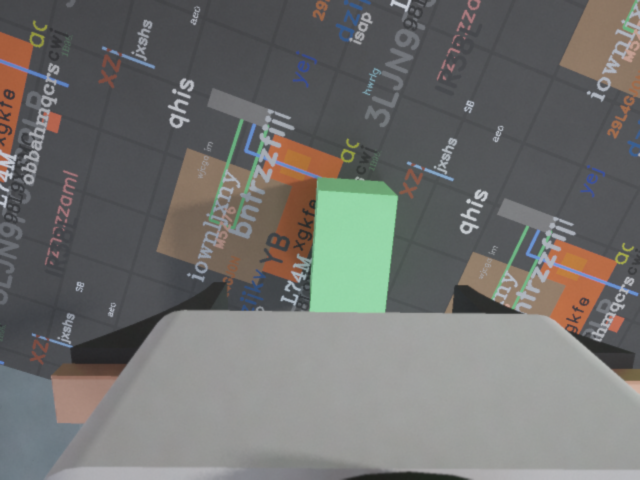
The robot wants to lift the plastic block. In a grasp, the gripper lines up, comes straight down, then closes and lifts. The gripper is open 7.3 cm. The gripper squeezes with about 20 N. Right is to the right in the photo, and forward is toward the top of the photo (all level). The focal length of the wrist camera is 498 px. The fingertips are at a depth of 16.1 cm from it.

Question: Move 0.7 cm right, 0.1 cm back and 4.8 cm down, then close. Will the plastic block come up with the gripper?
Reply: No.

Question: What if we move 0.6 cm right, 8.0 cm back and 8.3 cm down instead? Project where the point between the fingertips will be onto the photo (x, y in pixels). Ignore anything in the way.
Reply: [341, 383]

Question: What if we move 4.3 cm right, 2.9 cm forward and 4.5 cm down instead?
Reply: [443, 188]
